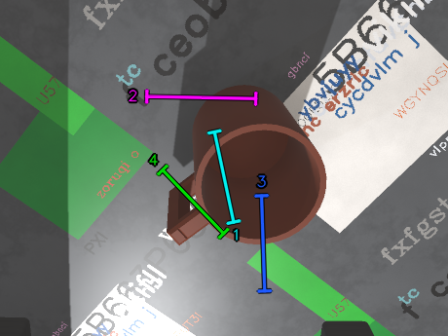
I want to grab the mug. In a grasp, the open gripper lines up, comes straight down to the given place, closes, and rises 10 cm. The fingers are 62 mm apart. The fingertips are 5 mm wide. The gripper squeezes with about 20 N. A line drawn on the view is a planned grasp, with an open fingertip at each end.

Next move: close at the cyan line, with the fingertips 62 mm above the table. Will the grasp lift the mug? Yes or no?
No
